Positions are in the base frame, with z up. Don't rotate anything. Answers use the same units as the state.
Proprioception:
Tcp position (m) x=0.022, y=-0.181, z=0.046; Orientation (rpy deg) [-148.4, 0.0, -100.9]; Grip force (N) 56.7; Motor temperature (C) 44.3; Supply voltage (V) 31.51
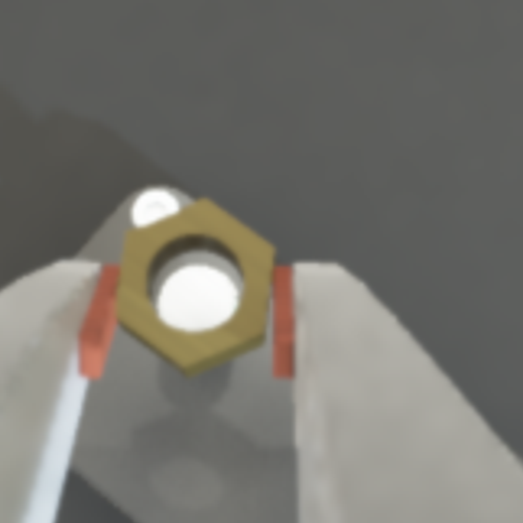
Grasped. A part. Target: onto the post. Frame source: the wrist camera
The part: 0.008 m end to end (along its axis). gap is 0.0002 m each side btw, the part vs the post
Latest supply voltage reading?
31.51 V

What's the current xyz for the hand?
x=0.022, y=-0.181, z=0.046
